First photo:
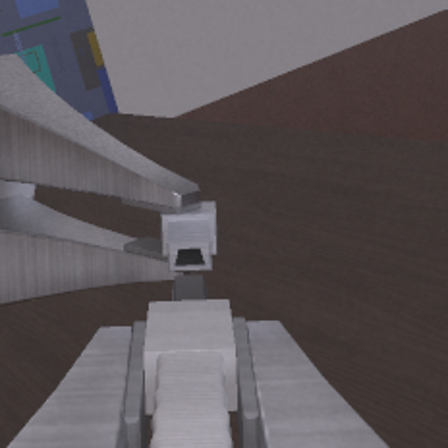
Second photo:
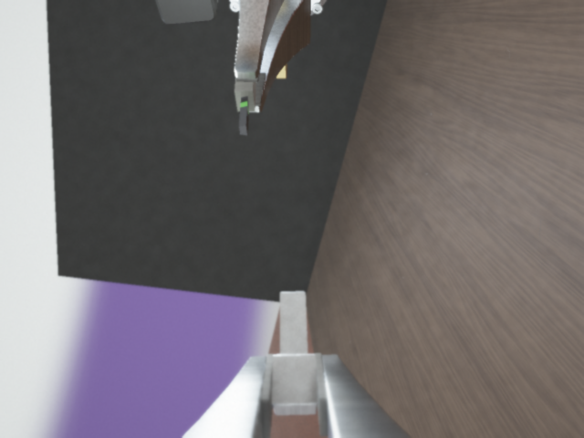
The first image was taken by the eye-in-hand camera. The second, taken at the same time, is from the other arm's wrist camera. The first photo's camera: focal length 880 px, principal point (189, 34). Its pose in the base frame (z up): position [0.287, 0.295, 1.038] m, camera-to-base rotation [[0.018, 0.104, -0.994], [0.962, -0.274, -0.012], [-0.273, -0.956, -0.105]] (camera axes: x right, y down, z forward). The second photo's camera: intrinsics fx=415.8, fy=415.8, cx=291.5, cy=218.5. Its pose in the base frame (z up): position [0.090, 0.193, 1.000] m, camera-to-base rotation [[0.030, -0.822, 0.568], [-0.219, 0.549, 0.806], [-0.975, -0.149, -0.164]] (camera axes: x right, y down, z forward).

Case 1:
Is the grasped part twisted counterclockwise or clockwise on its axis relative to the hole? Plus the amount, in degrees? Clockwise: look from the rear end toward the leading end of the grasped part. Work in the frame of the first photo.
0.0°

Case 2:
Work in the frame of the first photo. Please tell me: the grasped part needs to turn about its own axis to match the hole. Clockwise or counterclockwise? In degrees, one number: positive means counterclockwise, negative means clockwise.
0.0

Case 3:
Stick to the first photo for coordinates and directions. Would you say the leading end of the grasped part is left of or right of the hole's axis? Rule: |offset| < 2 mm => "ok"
ok

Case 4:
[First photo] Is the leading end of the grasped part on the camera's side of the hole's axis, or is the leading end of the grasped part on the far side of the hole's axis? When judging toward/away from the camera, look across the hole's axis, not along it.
Camera's side

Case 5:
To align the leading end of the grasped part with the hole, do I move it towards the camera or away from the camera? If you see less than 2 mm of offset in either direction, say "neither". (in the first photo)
Away

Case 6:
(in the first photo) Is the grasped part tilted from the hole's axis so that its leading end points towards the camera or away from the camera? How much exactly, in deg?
Away, 0.1°
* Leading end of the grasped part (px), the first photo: (189, 284)
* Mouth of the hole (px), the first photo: (189, 257)
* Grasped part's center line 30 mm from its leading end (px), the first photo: (191, 402)
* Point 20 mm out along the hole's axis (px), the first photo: (190, 295)
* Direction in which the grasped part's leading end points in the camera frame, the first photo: [0.00, -0.06, 1.00]
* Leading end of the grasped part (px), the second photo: (243, 130)
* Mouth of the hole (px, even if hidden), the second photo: (292, 298)
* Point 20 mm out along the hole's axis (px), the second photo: (291, 226)
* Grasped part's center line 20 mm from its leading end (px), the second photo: (245, 88)
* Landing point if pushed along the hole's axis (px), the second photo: (231, 300)
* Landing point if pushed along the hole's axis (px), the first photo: (187, 180)
